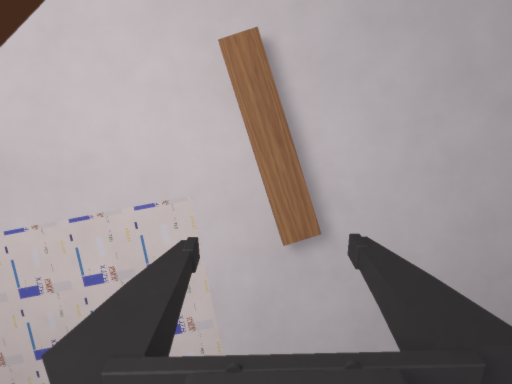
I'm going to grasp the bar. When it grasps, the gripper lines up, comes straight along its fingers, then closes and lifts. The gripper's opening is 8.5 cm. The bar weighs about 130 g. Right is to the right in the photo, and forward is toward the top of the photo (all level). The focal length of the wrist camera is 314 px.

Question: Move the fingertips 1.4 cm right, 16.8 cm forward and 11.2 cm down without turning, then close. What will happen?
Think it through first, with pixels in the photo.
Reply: Open fingertips: [234, 29] and [329, 27]
Their height above the table: 4.8 cm
Way in: clear.
Between the pads: nothing. They close 2.2 cm short of it.
Answer: The fingers miss it, and close on air.
